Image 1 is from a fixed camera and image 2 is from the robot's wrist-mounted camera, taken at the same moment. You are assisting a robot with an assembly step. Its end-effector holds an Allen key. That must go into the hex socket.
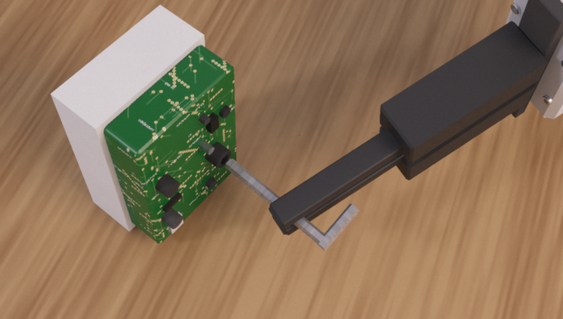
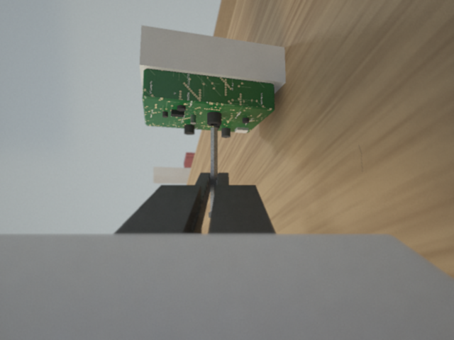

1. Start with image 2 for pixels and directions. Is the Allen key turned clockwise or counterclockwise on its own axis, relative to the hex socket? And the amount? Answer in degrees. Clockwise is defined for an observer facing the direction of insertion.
Can't tell exactly from this view: somewhere between 6.0° counterclockwise and 36.0° counterclockwise. I'd look again from closer, or from another side.
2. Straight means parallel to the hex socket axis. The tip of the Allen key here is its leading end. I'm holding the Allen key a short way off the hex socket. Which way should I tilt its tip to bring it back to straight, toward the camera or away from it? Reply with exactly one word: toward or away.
away
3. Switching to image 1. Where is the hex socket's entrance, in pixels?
(224, 159)
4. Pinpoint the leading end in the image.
(228, 162)
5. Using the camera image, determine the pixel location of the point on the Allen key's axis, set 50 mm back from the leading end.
(319, 237)
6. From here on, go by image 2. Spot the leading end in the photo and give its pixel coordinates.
(214, 127)
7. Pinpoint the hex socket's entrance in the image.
(214, 124)
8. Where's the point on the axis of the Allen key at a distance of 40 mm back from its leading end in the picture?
(214, 191)
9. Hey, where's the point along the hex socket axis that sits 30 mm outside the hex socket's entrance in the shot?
(213, 171)
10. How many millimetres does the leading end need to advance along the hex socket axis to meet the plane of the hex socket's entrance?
2.1 mm
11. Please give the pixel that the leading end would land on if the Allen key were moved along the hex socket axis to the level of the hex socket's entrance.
(214, 124)
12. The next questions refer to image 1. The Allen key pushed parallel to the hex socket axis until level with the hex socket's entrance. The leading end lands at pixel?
(224, 159)
